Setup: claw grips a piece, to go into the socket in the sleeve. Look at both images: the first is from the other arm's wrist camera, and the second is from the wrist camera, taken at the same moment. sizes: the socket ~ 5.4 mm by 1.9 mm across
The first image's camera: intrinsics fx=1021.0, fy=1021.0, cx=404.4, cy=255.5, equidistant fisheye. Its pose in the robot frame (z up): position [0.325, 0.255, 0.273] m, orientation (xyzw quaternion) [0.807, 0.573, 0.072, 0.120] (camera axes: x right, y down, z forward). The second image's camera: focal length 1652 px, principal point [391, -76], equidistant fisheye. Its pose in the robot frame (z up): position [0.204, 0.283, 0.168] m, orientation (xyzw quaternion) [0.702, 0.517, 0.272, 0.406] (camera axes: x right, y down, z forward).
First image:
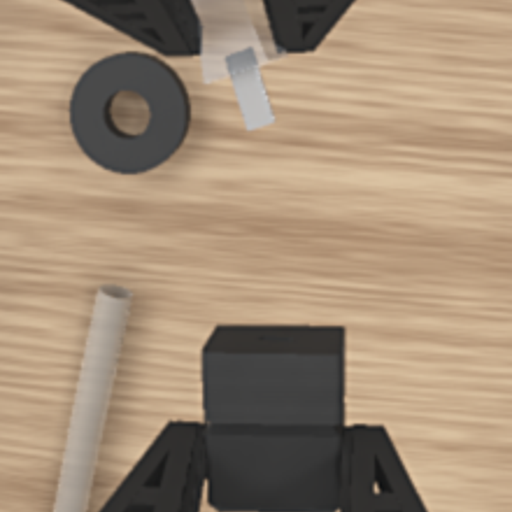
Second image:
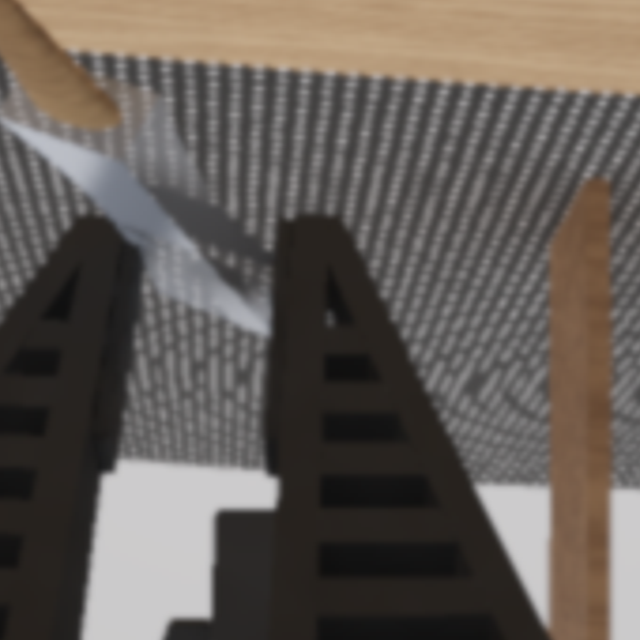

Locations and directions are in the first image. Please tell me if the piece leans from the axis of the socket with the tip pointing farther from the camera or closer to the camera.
closer
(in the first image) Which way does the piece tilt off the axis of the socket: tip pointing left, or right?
right
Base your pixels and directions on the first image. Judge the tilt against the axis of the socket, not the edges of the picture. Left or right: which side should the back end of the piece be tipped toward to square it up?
Right
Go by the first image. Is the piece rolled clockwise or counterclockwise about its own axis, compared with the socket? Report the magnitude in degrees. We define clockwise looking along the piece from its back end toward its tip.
clockwise, 27 degrees
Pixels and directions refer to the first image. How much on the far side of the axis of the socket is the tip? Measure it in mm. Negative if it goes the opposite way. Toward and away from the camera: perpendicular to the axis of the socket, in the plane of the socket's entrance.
17
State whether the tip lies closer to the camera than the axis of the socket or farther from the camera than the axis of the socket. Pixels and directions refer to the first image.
farther
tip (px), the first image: [263, 126]
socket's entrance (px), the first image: [275, 338]
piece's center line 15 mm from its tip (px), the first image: [233, 31]
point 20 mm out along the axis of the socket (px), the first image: [274, 195]
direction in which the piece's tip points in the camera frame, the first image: [0.30, 0.94, 0.16]
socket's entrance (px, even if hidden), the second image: [302, 578]
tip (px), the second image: [263, 325]
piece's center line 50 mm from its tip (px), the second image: [18, 35]
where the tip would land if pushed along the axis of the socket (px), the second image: [272, 426]
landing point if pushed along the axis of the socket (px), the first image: [265, 309]
